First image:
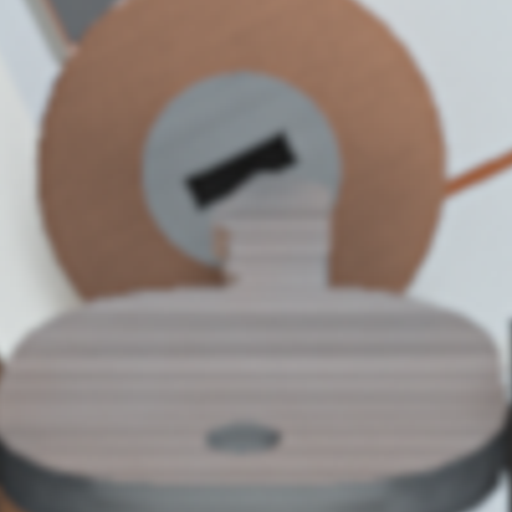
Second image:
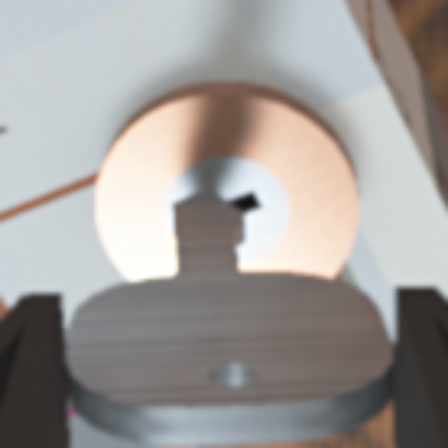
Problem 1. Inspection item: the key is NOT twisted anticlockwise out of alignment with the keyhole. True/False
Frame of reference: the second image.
True

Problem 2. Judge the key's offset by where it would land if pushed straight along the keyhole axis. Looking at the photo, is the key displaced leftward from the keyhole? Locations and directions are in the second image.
Yes

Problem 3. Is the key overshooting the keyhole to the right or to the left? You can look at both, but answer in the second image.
left

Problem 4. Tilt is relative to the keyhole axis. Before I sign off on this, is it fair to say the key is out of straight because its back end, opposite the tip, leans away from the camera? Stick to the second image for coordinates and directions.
No

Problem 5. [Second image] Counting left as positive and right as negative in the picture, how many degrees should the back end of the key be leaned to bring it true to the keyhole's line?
5°

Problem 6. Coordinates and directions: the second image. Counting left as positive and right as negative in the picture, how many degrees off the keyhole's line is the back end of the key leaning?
-5°

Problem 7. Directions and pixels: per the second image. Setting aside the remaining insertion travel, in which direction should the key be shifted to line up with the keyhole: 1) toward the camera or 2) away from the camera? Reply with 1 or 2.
2

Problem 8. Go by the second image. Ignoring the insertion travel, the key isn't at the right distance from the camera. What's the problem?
It's too close to the camera.
